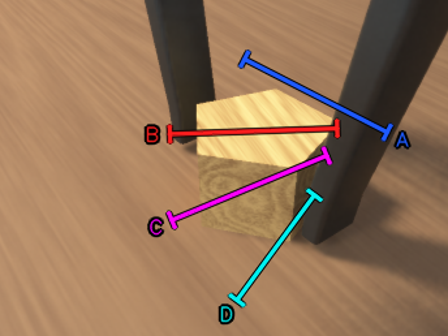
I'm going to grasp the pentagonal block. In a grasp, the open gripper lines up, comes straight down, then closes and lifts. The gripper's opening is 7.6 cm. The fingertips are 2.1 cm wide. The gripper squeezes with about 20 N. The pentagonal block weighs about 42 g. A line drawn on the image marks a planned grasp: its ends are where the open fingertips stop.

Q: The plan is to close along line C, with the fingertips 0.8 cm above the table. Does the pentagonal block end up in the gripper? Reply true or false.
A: true
